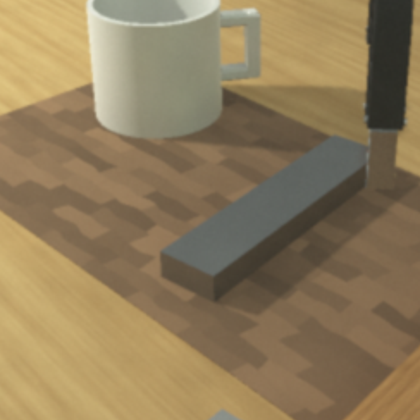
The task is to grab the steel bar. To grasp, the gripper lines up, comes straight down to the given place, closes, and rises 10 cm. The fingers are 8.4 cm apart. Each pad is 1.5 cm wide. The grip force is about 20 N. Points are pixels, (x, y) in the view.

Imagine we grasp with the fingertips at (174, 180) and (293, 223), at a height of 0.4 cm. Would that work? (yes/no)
no
